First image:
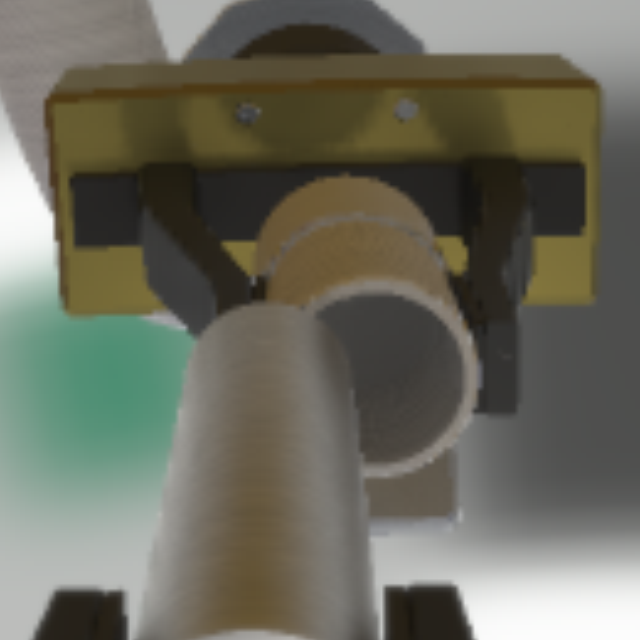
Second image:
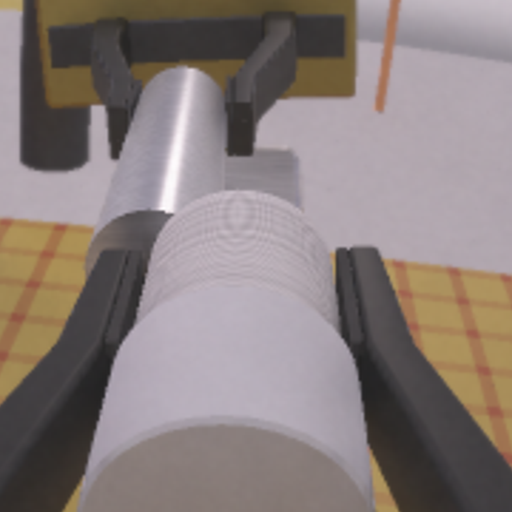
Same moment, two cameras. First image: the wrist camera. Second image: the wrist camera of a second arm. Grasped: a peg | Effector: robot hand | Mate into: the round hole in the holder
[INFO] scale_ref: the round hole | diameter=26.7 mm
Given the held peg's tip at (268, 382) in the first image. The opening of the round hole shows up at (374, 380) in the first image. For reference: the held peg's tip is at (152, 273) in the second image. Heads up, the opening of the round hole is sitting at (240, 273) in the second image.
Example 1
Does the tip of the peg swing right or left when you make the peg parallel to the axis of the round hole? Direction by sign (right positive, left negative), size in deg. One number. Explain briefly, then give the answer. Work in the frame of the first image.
Tip at (268, 382)
50 mm back along its center line: (263, 522)
If it were straight, that would be at (275, 528)
The difference has a component of 11.0 px left
At about 8.73 px/mm, that's 11.0 / 8.73 = 1.3 mm
Its rear end leans asin(1.3 / 50) = 1° that way, so its tip points right
Answer: -1
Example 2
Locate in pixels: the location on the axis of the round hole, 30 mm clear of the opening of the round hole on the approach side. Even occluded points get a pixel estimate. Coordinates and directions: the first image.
(392, 459)
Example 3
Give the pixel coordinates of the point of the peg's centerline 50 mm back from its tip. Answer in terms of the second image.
(171, 172)
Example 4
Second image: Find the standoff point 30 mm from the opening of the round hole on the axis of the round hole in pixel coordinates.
(244, 203)
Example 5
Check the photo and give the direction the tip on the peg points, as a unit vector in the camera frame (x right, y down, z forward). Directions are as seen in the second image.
[-0.08, 0.51, -0.86]
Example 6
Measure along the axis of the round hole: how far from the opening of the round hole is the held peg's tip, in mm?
2.3 mm
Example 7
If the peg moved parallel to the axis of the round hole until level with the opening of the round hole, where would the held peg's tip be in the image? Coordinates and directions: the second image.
(151, 279)
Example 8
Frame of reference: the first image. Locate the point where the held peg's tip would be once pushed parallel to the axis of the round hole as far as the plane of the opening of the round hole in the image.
(268, 377)
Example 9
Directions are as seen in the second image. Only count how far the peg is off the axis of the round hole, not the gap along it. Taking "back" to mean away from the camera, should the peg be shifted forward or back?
forward
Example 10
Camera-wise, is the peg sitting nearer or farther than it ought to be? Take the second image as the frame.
farther
